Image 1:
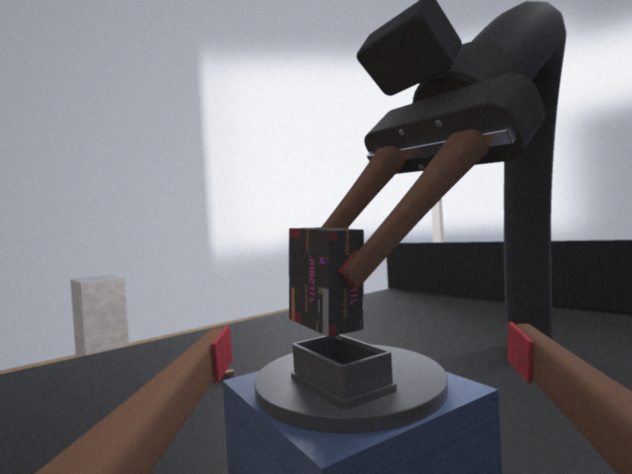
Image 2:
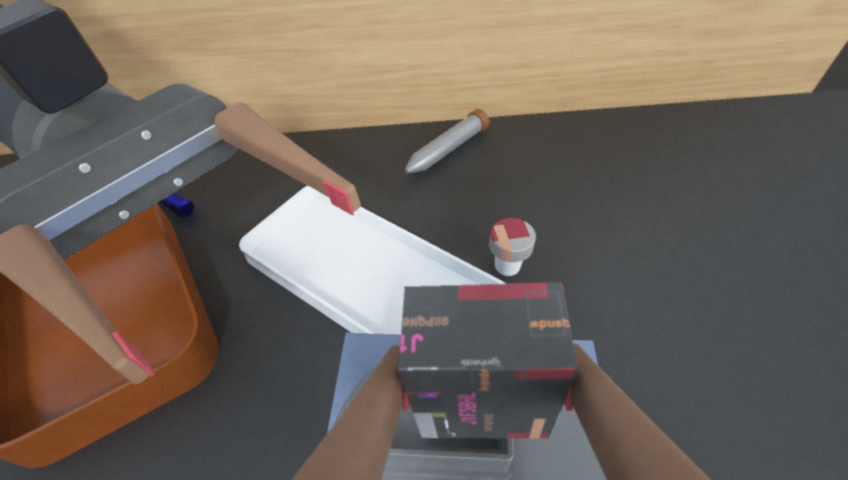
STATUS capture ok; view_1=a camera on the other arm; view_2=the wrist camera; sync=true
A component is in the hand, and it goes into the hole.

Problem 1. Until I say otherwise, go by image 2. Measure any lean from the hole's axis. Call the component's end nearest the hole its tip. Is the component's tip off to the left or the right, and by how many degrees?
The right, 4°
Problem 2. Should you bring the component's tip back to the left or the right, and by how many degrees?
The left, 4°
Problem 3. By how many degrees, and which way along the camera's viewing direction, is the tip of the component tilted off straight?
2° away from the camera
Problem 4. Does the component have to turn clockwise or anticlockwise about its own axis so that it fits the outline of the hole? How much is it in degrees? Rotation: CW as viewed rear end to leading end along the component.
1° clockwise
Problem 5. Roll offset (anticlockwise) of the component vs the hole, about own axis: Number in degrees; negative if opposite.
1
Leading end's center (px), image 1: (324, 324)
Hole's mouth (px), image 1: (339, 347)
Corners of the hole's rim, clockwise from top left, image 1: (299, 343), (335, 335), (382, 351), (344, 362)
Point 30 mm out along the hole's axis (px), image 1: (336, 296)
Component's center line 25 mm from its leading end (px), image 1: (324, 284)
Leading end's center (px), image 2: (483, 402)
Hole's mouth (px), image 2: (441, 408)
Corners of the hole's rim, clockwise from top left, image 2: (386, 373), (498, 377), (502, 448), (378, 442)
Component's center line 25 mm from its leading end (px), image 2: (483, 375)
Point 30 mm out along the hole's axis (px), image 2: (440, 376)
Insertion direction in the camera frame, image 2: [0.03, 0.64, 0.76]
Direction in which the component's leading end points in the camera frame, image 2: [0.10, 0.62, 0.78]
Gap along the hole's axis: 10.6 mm
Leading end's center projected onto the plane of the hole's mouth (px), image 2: (481, 412)
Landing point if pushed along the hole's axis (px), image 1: (325, 341)
